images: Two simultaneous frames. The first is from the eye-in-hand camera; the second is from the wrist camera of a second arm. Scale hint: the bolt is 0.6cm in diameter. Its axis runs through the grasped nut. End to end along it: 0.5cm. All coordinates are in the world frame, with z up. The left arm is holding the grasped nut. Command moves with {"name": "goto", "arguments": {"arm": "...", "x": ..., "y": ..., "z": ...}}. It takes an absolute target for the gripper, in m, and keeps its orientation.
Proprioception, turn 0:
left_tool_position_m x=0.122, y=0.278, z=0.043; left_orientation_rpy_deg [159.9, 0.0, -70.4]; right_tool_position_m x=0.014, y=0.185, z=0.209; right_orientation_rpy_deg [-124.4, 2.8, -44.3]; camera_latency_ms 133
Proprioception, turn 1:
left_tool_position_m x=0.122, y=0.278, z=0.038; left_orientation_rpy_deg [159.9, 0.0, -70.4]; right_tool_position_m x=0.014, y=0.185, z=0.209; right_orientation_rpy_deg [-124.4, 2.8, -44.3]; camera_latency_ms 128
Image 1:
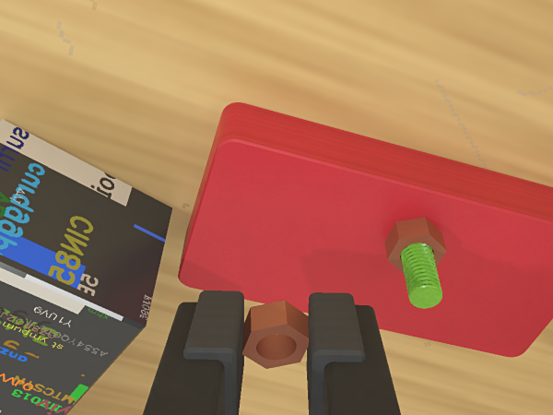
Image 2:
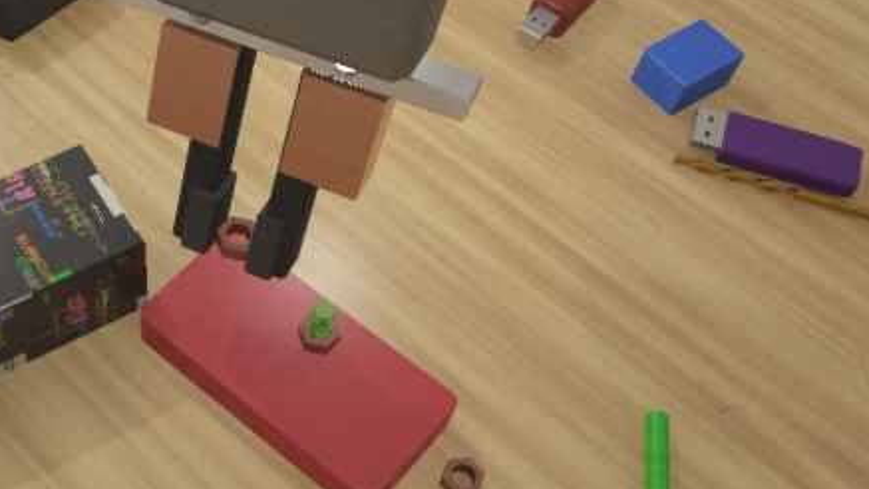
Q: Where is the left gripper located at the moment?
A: x=0.122, y=0.278, z=0.038
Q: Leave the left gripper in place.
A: {"name": "goto", "arguments": {"arm": "left", "x": 0.122, "y": 0.278, "z": 0.038}}
